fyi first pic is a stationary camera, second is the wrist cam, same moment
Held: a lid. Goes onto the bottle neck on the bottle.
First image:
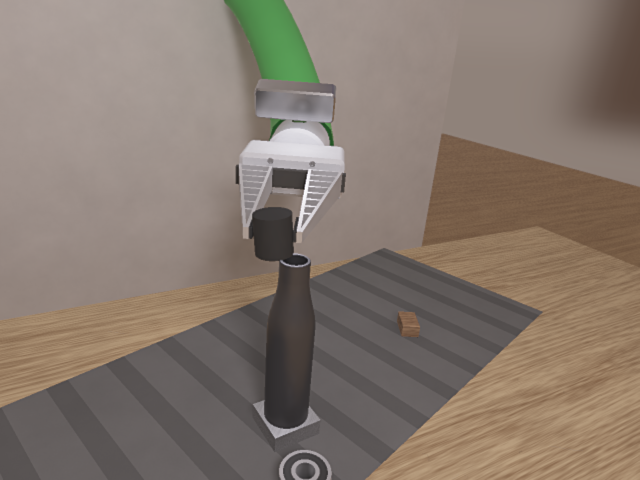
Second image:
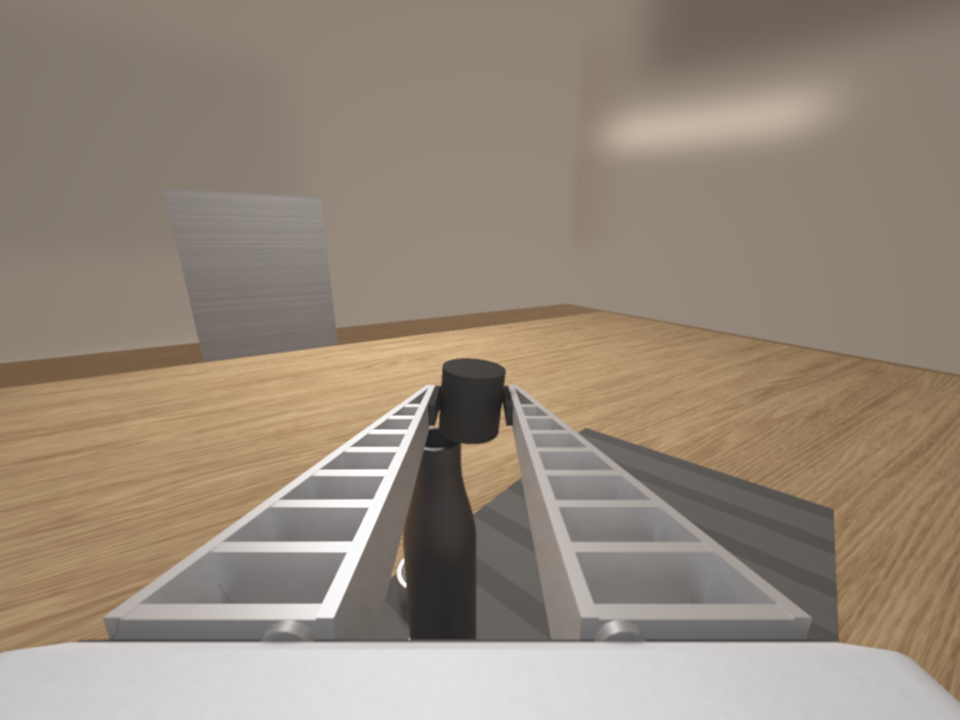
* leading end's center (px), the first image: (274, 253)
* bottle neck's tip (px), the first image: (295, 259)
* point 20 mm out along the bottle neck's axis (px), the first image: (296, 230)
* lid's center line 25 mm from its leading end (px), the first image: (272, 215)
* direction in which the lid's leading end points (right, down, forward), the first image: [0.02, 0.92, 0.39]
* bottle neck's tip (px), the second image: (436, 437)
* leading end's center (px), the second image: (468, 429)
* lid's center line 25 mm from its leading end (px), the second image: (474, 370)
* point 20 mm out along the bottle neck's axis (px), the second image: (434, 391)
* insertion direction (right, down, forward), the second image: [0.00, 0.95, 0.30]
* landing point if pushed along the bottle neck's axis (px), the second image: (468, 437)
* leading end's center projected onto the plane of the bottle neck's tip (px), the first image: (274, 258)
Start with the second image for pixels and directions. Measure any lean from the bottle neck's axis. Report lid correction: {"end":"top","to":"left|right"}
{"end":"top","to":"left"}
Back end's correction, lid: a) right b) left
b
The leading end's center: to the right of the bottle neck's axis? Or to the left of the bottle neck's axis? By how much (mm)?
right, 13.1 mm
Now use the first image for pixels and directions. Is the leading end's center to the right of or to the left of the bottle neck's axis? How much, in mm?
left, 13.1 mm
